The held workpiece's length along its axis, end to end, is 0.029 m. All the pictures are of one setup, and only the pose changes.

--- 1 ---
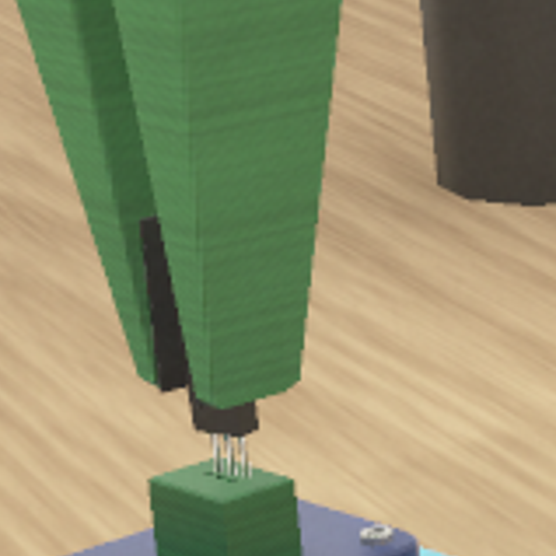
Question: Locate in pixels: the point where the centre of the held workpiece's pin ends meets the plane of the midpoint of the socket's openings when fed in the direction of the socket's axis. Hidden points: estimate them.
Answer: (233, 476)

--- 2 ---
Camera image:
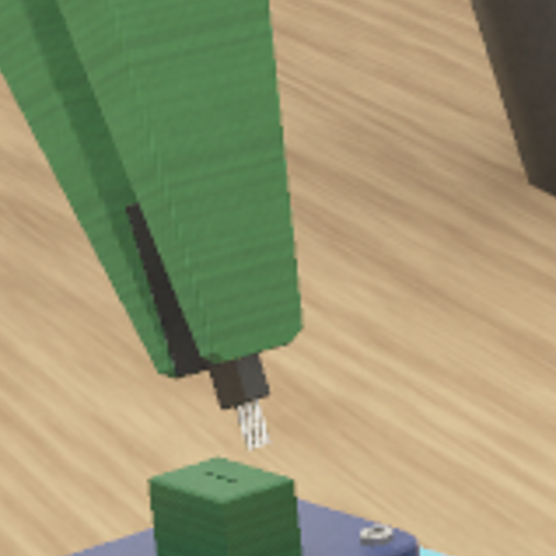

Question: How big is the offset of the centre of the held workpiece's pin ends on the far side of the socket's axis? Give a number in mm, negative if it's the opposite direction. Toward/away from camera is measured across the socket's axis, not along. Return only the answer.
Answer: -3.4

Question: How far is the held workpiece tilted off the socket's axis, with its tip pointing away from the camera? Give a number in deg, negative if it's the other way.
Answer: -17

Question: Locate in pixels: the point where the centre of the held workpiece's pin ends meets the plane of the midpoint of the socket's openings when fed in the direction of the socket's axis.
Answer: (263, 480)

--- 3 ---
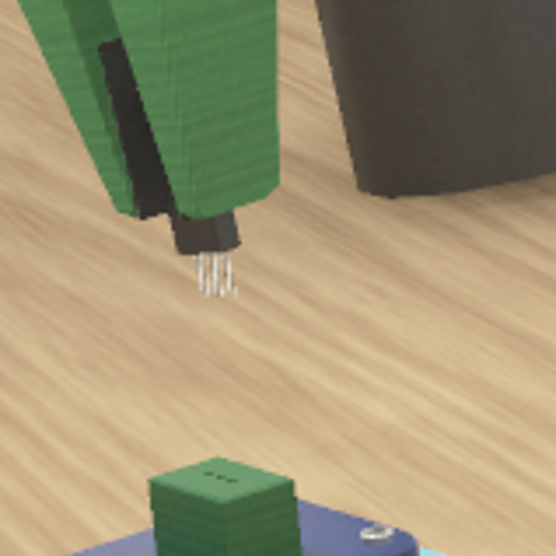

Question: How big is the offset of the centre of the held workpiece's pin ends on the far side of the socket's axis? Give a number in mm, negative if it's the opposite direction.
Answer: +1.9

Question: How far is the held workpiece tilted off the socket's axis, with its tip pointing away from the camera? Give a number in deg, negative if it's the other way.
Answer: -4

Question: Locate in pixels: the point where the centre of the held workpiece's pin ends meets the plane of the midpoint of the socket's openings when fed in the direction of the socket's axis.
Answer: (240, 470)

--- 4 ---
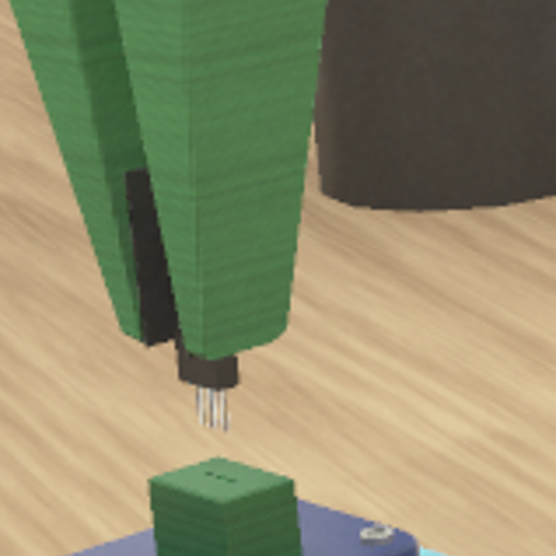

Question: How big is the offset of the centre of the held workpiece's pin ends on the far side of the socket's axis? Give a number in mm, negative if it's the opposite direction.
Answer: 0.0

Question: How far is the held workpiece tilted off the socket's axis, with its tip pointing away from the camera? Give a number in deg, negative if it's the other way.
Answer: 0

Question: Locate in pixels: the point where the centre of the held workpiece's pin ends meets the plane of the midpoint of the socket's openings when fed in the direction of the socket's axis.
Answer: (220, 477)
